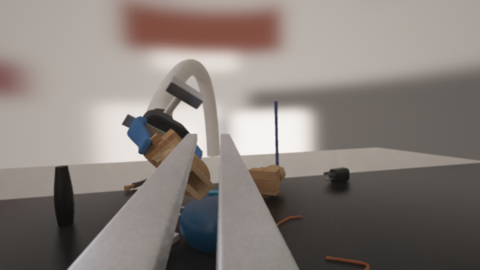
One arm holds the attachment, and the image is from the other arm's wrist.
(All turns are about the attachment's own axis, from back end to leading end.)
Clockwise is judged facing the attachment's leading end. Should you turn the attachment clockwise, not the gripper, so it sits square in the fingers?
no
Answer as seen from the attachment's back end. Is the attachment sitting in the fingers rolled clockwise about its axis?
no
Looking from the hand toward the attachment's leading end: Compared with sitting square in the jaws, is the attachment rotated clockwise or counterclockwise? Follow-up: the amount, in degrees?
counterclockwise, 20°
